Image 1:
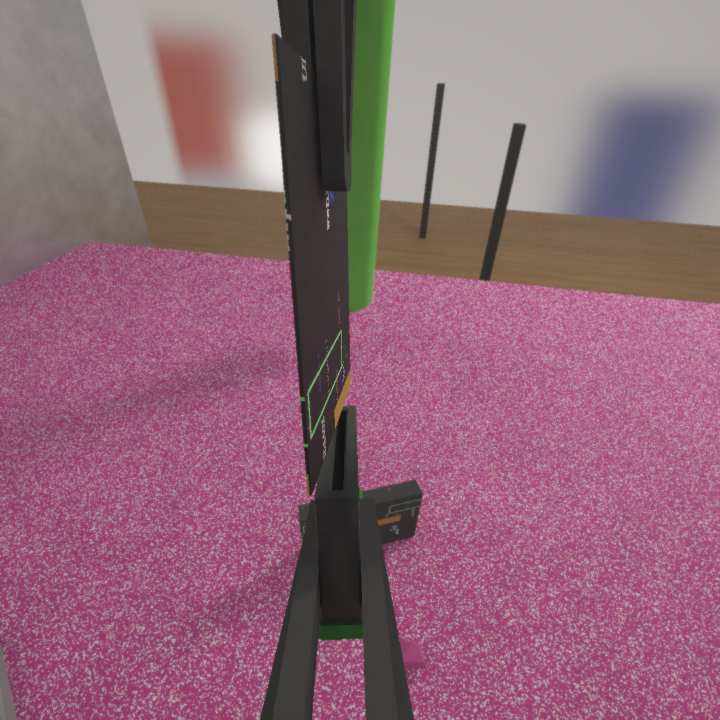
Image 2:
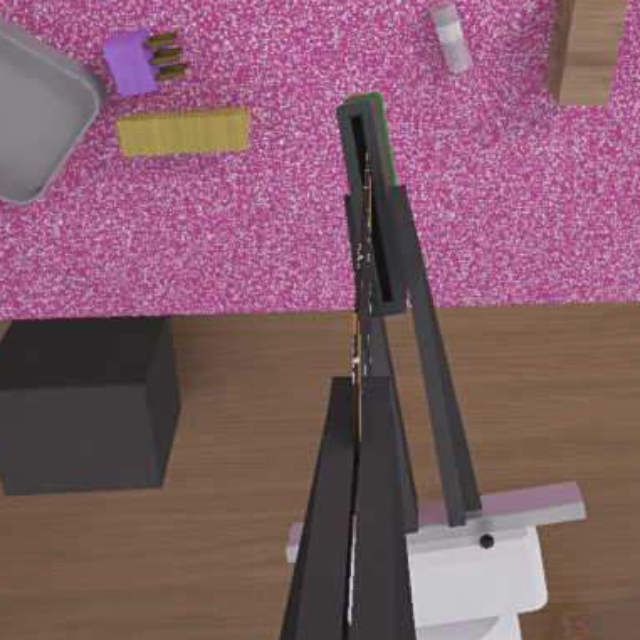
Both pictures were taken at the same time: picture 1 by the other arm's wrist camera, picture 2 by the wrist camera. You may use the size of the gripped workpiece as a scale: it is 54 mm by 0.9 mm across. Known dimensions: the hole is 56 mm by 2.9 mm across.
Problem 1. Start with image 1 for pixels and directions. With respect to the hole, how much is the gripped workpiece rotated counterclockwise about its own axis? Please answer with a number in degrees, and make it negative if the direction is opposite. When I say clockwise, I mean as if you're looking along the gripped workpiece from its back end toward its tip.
-10

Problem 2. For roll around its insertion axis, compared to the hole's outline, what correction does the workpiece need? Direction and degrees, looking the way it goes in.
Counterclockwise 10°

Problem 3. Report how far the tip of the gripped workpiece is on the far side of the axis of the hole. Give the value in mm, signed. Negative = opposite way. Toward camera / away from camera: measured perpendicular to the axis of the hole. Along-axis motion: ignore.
-8

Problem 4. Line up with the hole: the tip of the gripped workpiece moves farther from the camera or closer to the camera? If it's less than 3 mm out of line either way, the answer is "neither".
Farther

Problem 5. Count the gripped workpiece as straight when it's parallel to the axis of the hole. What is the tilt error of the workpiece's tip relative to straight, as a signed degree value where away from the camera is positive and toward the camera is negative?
+12°
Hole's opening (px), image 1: (340, 440)
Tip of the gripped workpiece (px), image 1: (333, 429)
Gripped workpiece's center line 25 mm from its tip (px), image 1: (330, 350)
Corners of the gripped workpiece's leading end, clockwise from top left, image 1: (347, 386), (350, 387), (313, 492), (309, 492)
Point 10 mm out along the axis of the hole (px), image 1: (339, 410)
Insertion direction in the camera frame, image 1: [0.02, 0.98, 0.22]
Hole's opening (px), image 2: (371, 210)
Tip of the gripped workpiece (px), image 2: (369, 243)
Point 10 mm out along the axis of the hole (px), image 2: (368, 218)
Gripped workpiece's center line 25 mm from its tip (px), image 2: (366, 288)
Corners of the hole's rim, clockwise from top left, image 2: (350, 117), (359, 116), (392, 302), (382, 303)
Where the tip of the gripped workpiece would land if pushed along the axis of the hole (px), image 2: (370, 236)
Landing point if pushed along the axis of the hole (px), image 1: (334, 451)
